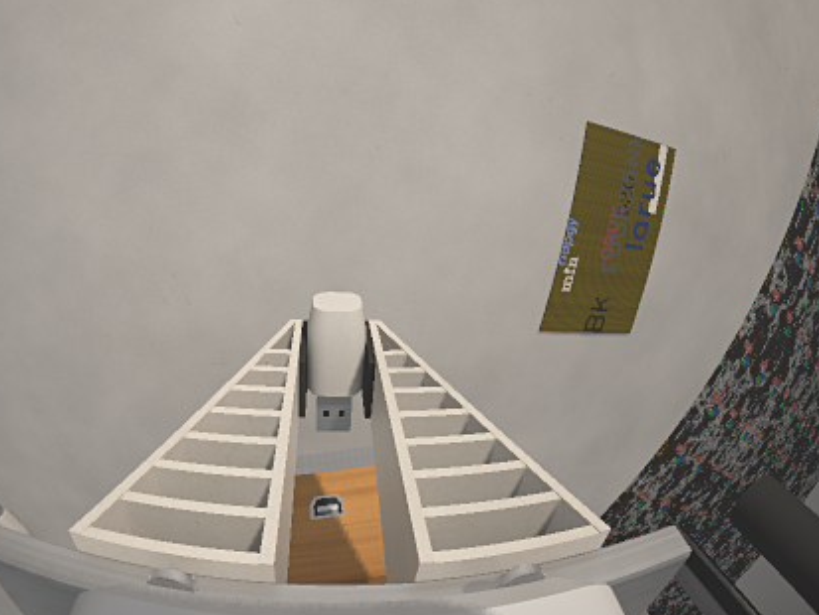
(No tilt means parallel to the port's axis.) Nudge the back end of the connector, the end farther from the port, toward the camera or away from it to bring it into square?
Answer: Away from it
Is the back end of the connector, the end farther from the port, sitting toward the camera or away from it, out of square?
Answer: Toward the camera
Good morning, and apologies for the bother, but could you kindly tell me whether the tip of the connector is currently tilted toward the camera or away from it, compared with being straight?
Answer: Away
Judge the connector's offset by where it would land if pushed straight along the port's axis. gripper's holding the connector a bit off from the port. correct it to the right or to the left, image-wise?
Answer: to the left
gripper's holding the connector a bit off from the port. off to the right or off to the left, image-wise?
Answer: to the right
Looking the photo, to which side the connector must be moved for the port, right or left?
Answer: Left
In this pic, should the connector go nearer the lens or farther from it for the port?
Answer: Farther
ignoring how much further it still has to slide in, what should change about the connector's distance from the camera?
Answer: make it farther
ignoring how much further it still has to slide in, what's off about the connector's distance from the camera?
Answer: it's too close
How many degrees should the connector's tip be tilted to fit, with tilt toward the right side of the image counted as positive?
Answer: 7°
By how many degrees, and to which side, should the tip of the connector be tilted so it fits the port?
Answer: 7° to the right
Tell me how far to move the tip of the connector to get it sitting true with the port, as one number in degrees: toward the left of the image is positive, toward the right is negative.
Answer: -7°
